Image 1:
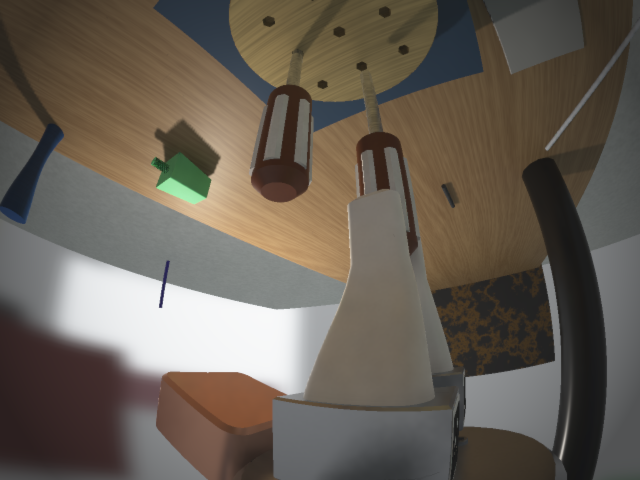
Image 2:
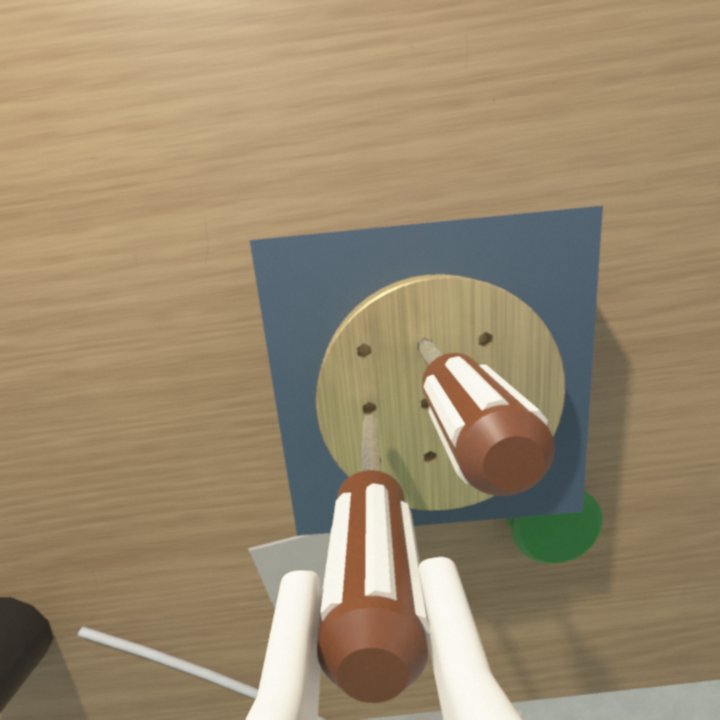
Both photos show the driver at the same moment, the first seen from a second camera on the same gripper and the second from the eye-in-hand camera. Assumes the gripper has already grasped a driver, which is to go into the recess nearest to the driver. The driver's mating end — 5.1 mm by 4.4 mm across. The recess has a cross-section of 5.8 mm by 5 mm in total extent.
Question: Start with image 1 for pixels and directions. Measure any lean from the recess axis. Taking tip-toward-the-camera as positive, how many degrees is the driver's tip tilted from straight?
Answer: 2 degrees
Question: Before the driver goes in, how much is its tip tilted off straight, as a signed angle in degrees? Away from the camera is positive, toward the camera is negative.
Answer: -2°
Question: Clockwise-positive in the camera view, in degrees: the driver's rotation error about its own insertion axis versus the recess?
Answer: 22°
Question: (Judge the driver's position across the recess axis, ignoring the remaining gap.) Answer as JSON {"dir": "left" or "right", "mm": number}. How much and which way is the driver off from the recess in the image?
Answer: {"dir": "right", "mm": 1}
